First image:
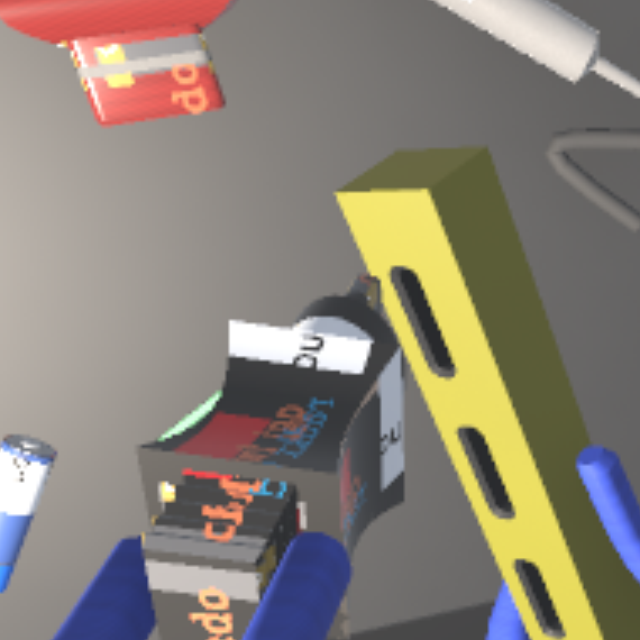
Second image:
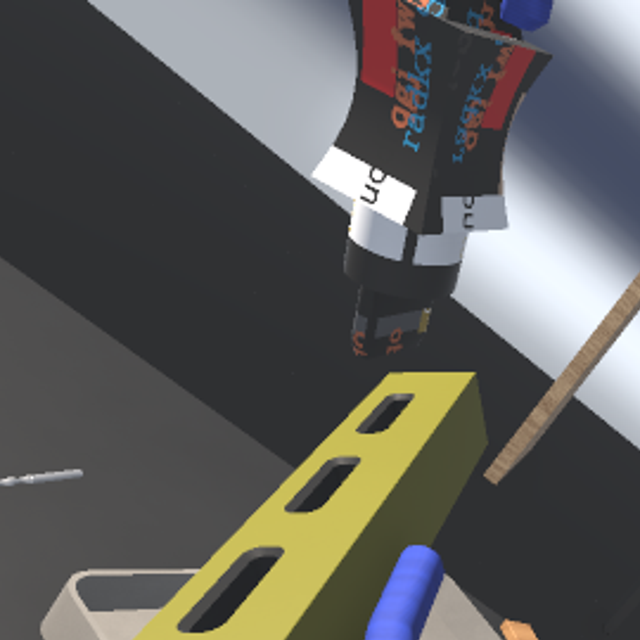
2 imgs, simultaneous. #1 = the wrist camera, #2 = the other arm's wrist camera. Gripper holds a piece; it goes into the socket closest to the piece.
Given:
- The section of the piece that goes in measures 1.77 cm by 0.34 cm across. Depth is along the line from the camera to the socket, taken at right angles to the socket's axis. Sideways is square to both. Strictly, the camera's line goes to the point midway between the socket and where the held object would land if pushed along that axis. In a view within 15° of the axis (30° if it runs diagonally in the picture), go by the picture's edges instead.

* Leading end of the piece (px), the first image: (372, 321)
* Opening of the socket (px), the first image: (423, 323)
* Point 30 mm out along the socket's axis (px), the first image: (302, 428)
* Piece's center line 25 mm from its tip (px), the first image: (325, 408)
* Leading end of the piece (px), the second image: (387, 349)
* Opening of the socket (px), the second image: (386, 412)
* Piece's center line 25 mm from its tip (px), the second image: (414, 215)
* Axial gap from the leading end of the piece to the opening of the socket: 10.0 mm
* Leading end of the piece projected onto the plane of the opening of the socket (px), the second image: (398, 400)
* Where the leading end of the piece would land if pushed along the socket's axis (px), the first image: (411, 289)
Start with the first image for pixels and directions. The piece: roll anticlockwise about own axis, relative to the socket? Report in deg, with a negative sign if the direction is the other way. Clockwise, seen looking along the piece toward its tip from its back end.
-21
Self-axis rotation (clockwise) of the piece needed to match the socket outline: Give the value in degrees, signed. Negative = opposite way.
-21
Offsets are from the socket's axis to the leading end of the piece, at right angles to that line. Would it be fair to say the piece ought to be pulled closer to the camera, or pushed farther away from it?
pushed
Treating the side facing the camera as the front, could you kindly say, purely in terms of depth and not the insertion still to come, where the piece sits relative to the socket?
In front of it
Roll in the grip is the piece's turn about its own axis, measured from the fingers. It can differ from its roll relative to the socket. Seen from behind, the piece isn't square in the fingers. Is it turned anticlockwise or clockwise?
clockwise
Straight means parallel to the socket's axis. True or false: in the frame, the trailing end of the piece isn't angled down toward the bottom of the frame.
False
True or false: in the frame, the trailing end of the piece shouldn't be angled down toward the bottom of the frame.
True
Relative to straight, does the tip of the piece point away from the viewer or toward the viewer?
away
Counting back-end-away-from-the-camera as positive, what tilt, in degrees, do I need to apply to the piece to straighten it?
20 degrees
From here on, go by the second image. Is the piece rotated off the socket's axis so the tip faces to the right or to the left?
Left
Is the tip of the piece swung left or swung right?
It's swung left.
